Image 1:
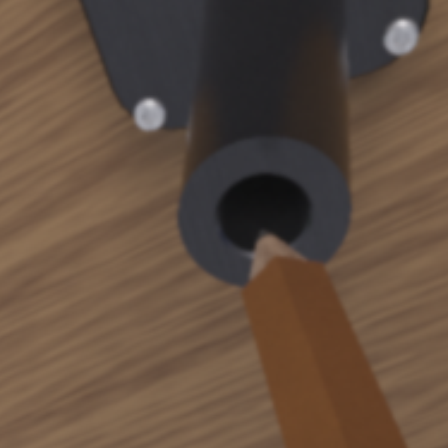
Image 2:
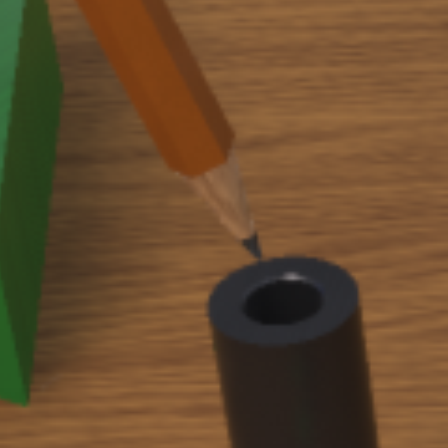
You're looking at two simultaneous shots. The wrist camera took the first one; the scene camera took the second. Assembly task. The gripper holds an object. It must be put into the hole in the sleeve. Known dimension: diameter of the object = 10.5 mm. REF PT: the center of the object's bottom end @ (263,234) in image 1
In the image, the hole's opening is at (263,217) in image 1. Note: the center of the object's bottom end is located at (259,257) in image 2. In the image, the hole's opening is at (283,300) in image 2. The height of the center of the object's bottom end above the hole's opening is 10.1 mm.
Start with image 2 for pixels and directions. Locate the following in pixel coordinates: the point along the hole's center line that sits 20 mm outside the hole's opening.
(266,185)
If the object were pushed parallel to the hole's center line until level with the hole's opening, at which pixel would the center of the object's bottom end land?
(267,315)
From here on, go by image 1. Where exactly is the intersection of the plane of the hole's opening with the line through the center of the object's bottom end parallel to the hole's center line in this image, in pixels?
(265,188)
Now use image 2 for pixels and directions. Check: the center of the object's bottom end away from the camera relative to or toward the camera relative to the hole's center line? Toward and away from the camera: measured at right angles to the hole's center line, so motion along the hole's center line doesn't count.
toward
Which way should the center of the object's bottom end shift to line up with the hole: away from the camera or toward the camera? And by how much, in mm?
away, 3.3 mm
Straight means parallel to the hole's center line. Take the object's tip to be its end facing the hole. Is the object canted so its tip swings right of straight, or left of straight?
Right
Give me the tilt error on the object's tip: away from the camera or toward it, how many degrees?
Away from the camera, 8°
